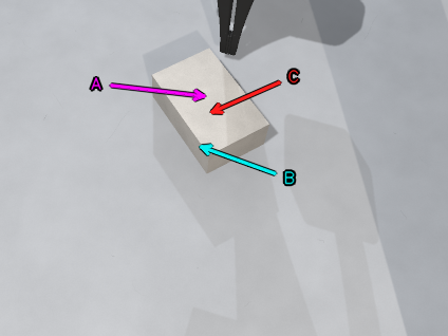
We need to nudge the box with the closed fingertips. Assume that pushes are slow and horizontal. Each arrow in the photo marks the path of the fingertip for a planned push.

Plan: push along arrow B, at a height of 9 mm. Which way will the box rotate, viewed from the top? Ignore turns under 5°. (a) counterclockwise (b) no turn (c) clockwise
c
